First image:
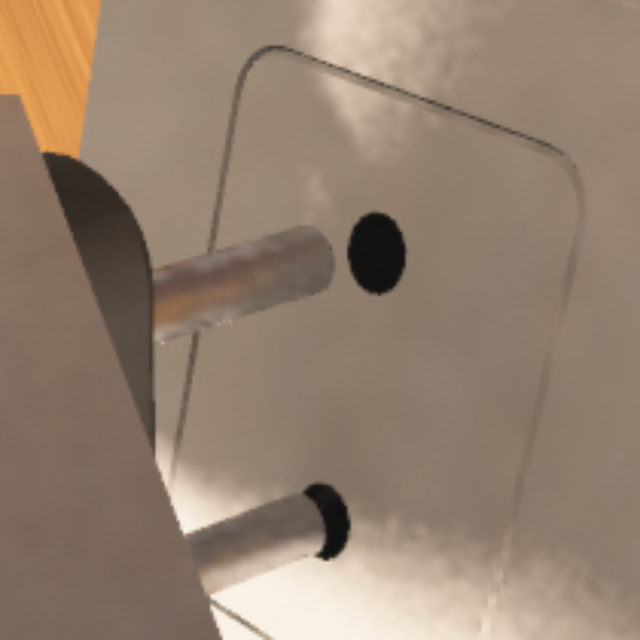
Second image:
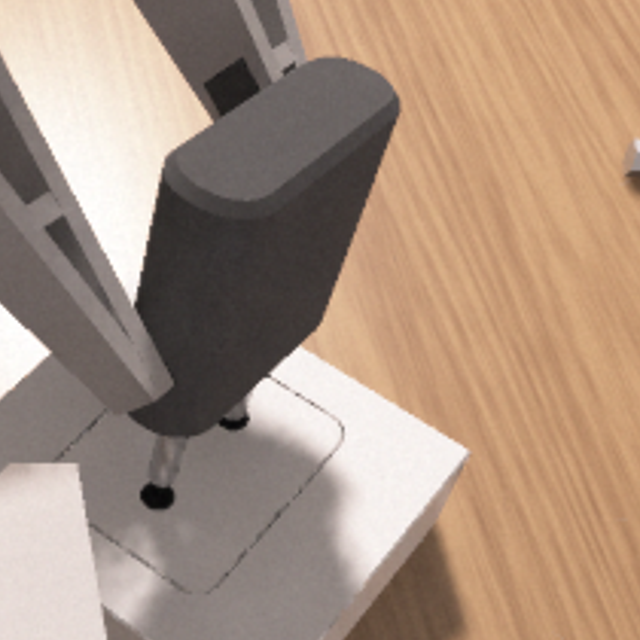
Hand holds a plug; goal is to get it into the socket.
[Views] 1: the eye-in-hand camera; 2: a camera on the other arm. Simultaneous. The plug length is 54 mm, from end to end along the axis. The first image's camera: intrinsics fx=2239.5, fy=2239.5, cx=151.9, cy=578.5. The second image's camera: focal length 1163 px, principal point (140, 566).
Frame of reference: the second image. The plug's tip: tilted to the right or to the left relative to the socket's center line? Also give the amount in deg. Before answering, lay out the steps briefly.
Tip at (197, 443)
50 mm back along its center line: (283, 150)
If it were straight, that would be at (235, 186)
The difference has a component of 43.3 px to the right
At about 8.74 px/mm, that's 43.3 / 8.74 = 5.0 mm
Its tail end leans asin(5.0 / 50) = 6° that way, so its tip points to the left
So: 6° left

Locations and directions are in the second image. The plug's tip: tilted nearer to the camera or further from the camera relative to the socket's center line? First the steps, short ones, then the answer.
If it were straight, the plug would be seen about 36° from end-on
It's seen about 45° from end-on
Its tail end leans 45 - 36 = 9° further from the camera, so its tip points nearer to the camera
So: Nearer

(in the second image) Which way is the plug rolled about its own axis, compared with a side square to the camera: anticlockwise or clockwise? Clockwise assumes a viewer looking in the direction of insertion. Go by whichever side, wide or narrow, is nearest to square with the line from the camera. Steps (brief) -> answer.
Across its tip, its midline runs from (186, 436) to (208, 451)
Square to the camera, that would run from (184, 439) to (210, 447)
So it's rolled about 23° clockwise
So: Clockwise

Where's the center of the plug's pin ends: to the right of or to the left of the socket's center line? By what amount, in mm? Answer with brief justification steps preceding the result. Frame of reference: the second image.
Tip at (197, 443), socket at (195, 455)
Gap along the axis ≈ 3.2 mm
Pushed straight in, it lands at (195, 456)
Its miss has a component of 0.2 px to the left
Scale that way ≈ 6.56 px/mm
Offset = 0.2 / 6.56 = 0.0 mm
So: 0.0 mm

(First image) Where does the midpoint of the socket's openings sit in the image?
(348, 391)

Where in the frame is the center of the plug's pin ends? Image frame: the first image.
(313, 393)

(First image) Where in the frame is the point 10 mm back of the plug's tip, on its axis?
(194, 434)

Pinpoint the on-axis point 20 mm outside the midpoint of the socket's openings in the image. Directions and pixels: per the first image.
(113, 420)

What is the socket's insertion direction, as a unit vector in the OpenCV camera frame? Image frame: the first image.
[0.77, -0.14, 0.62]

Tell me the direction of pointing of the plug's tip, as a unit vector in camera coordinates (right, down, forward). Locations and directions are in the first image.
[0.79, -0.30, 0.53]

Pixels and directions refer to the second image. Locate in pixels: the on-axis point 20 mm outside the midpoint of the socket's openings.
(208, 372)

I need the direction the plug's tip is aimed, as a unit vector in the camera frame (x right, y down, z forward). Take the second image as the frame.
[-0.16, 0.60, 0.78]

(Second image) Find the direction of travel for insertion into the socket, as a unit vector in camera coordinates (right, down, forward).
[-0.04, 0.49, 0.87]

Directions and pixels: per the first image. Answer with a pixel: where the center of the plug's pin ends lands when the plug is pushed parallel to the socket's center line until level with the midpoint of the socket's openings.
(348, 389)
